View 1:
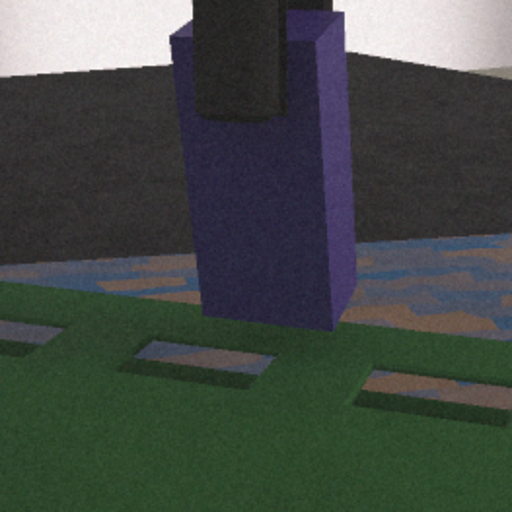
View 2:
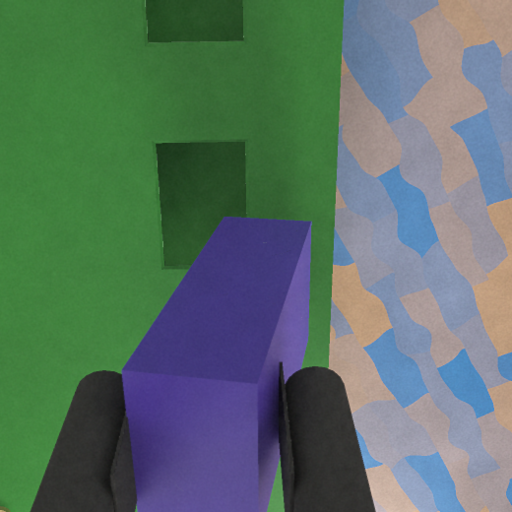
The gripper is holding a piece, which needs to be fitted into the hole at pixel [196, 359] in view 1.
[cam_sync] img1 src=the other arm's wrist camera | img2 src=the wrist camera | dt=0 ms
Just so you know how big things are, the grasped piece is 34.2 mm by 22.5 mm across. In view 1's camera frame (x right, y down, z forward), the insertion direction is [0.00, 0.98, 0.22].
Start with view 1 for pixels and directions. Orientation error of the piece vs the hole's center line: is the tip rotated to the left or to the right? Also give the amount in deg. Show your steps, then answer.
Tip at [281, 300]
30 mm back along its center line: [272, 195]
If it were straight, that would be at [280, 186]
The difference has a component of 9.1 px to the left
At about 4.05 px/mm, that's 9.1 / 4.05 = 2.2 mm
Its tail end leans asin(2.2 / 30) = 4° that way, so its tip points to the right
Final answer: right, 4°
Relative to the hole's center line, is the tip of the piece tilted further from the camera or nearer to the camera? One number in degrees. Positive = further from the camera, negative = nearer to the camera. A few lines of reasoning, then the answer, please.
If it were straight, the piece would be seen about 70° from end-on
It's seen about 58° from end-on
Its tail end leans 70 - 58 = 12° nearer to the camera, so its tip points further from the camera
Final answer: 12
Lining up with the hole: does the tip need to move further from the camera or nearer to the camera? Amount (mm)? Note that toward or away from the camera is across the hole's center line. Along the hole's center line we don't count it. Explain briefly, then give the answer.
View 1: tip at [281, 300], hole at [196, 359]
View 2: tip at [267, 279], hole at [203, 207]
Let g be the gap along the axis, d the offset away from view 1's camera, and s the offset to the right in view 1
s ≈ 21.6 mm
In view 1 it looks 14.1 mm out along the axis: 0.92 g + 0.4 d - 0.02 s = 14.1
In view 2 it looks 19.6 mm across the axis (right is positive): 0.85 d + 0.53 s = 19.6
Solving: g = 11.6 mm, d = 9.6 mm
Final answer: nearer, 9.6 mm
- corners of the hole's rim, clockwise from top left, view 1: [110, 369], [153, 334], [278, 350], [245, 388]
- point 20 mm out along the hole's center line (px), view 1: [194, 283]
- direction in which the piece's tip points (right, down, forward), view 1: [0.07, 0.91, 0.41]
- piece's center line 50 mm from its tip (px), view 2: [224, 384]
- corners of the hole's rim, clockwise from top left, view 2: [155, 143], [245, 142], [247, 265], [164, 266]
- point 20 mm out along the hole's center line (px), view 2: [199, 234]
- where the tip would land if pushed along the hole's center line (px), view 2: [266, 261]
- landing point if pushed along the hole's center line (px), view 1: [281, 342]
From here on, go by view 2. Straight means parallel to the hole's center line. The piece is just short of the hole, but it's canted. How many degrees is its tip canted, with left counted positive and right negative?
-12°
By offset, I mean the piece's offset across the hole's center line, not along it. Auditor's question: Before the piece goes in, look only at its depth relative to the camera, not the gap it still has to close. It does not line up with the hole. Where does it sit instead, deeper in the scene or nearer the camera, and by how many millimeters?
Deeper in the scene, 15.9 mm
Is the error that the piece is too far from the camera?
Yes
